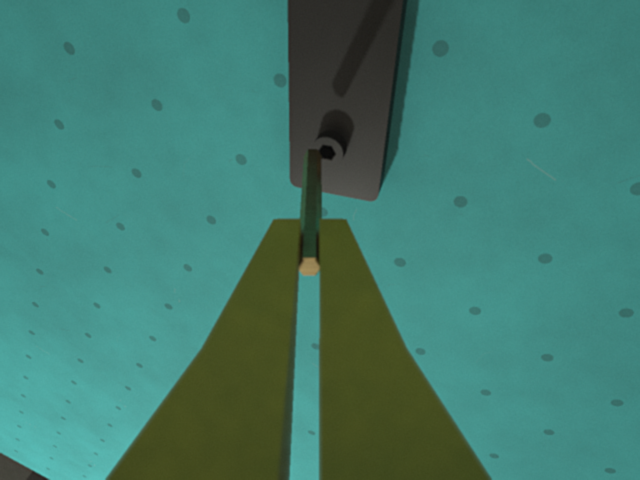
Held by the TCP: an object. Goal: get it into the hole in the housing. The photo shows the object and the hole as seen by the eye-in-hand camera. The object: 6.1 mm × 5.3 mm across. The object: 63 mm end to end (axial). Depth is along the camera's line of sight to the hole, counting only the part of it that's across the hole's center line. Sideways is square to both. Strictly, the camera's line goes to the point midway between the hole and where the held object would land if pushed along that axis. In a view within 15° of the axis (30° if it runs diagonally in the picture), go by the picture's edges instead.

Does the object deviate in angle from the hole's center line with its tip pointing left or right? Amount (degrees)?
13° left

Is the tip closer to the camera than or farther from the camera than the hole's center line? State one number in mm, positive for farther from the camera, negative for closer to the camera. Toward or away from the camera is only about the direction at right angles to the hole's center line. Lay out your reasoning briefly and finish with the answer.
Tip at (312, 155), hole at (326, 152)
Gap along the axis ≈ 7.5 mm
Pushed straight in, it lands at (319, 145)
Its miss has a component of 1.4 px closer to the camera
Scale that way ≈ 2.4 px/mm
Offset = 1.4 / 2.4 = 0.6 mm
Final answer: -0.6

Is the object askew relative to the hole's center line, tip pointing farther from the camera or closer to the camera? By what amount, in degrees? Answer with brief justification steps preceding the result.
Tip at (312, 155)
50 mm back along its center line: (310, 236)
If it were straight, that would be at (255, 242)
The difference has a component of 27.9 px closer to the camera
At about 2.76 px/mm, that's 27.9 / 2.76 = 10.1 mm
Its rear end leans asin(10.1 / 50) = 12° that way, so its tip points farther from the camera
Final answer: 12° farther

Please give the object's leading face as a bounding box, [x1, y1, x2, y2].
[304, 148, 321, 162]

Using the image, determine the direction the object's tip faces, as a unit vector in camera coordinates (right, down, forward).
[0.00, -0.57, 0.82]

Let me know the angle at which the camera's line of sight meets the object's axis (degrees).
24

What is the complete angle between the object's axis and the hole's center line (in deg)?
18
